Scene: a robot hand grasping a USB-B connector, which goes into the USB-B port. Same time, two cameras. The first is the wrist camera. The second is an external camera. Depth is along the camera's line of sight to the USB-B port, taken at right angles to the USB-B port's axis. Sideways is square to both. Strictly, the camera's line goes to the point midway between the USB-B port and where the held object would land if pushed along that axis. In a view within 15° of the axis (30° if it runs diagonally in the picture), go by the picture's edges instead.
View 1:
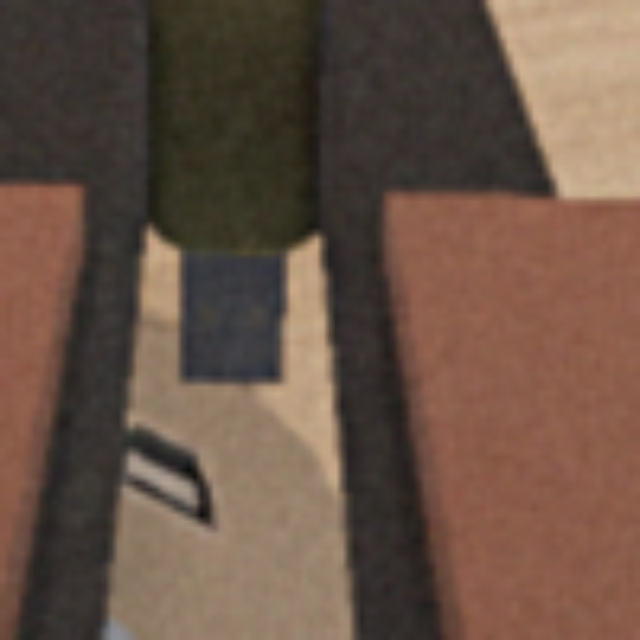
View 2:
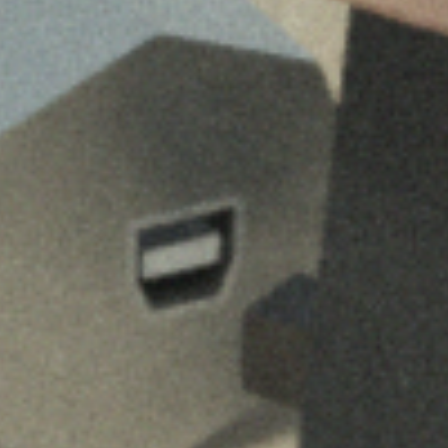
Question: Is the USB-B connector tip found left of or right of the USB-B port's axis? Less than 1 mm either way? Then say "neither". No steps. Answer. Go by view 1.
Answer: Left
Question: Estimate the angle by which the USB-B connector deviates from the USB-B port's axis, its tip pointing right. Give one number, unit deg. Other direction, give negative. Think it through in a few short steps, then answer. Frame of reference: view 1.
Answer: Tip at (231, 355)
20 mm back along its center line: (234, 114)
If it were straight, that would be at (380, 155)
The difference has a component of 139.9 px left
At about 13.79 px/mm, that's 139.9 / 13.79 = 10.1 mm
Its tail end leans asin(10.1 / 20) = 30° that way, so its tip points right
Answer: +30
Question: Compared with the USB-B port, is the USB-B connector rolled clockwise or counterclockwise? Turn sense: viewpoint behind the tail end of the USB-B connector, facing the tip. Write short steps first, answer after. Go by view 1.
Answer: Across its tip, its midline runs from (180, 353) to (284, 356)
Matched to the USB-B port, that would run from (180, 357) to (283, 352)
So it's rolled about 7° clockwise
Answer: Clockwise
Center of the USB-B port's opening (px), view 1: (167, 472)
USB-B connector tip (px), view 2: (263, 333)
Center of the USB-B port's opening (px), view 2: (185, 261)
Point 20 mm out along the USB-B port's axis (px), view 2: (310, 387)
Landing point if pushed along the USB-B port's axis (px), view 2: (198, 267)
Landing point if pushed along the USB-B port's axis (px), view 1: (155, 457)
